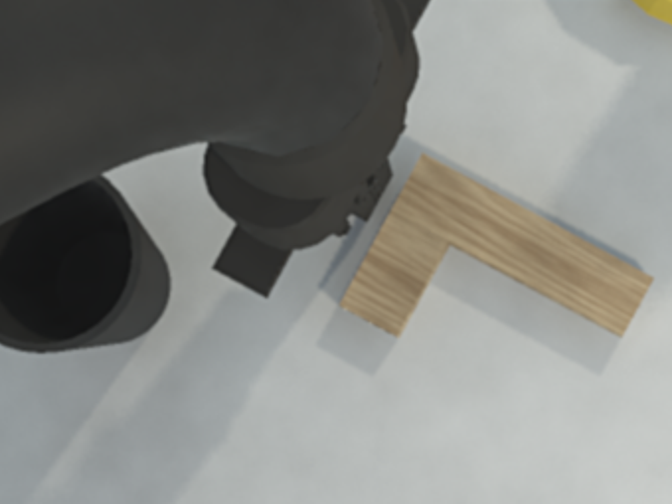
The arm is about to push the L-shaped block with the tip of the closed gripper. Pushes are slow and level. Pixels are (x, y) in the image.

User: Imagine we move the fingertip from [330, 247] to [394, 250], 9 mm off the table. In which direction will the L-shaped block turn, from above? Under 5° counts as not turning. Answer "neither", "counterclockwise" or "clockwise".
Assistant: neither
